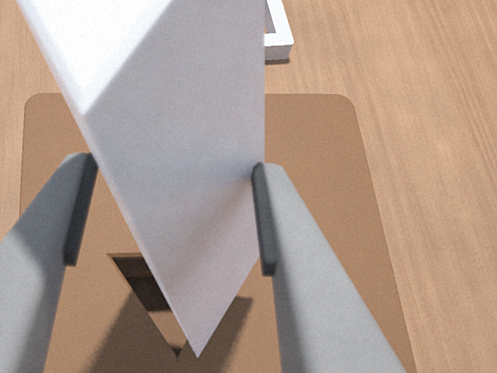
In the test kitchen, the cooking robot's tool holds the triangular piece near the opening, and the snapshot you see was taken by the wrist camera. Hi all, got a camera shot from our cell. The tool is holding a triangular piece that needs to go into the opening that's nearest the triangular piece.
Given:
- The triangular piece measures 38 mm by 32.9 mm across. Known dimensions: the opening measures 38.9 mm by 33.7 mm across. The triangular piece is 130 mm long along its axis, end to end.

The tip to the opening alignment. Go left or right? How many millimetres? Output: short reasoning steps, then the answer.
Tip at (200, 283), opening at (173, 286)
Gap along the axis ≈ 16.2 mm
Pushed straight in, it lands at (194, 302)
Its miss has a component of 24.3 px right
Scale that way ≈ 3.16 px/mm
Offset = 24.3 / 3.16 = 7.7 mm
Answer: Left, 7.7 mm
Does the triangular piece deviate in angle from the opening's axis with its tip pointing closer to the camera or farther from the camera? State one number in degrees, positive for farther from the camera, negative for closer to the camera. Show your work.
Tip at (200, 283)
50 mm back along its center line: (180, 217)
If it were straight, that would be at (227, 204)
The difference has a component of 23.0 px closer to the camera
At about 3.89 px/mm, that's 23.0 / 3.89 = 5.9 mm
Its top leans asin(5.9 / 50) = 7° that way, so its tip points farther from the camera
Answer: 7
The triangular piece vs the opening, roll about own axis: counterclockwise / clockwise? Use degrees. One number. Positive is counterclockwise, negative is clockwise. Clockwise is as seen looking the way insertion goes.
-7
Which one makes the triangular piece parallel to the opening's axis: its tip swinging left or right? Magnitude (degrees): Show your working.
Tip at (200, 283)
50 mm back along its center line: (180, 217)
If it were straight, that would be at (227, 204)
The difference has a component of 41.0 px left
At about 4.42 px/mm, that's 41.0 / 4.42 = 9.3 mm
Its top leans asin(9.3 / 50) = 11° that way, so its tip points right
Answer: Left, 11°
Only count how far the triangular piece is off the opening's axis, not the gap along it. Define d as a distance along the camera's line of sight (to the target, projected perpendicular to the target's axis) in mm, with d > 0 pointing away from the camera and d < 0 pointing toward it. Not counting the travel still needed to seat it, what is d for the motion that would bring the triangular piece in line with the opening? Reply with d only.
3.0
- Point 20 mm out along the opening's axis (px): (179, 262)
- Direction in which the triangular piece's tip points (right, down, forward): [0.10, 0.41, 0.91]
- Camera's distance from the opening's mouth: 21.2 cm
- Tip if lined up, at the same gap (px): (177, 267)
